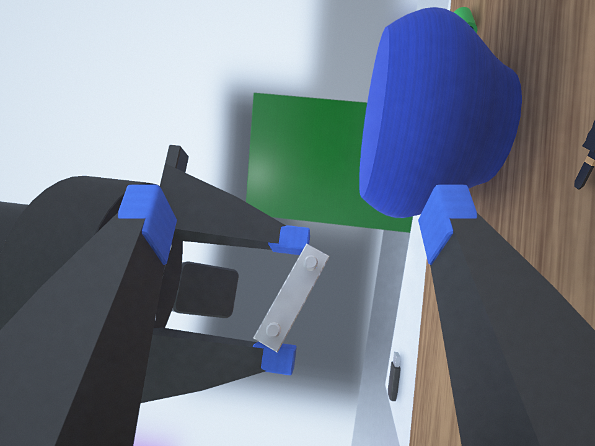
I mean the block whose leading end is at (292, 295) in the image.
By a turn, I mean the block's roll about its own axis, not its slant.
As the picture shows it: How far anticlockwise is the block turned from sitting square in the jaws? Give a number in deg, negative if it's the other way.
-22
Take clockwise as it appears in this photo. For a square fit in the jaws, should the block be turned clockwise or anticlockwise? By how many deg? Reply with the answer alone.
anticlockwise, 22°
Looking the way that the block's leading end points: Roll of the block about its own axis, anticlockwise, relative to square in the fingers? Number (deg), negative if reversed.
22
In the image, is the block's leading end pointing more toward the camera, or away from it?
toward
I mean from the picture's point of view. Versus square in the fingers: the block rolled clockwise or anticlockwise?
clockwise
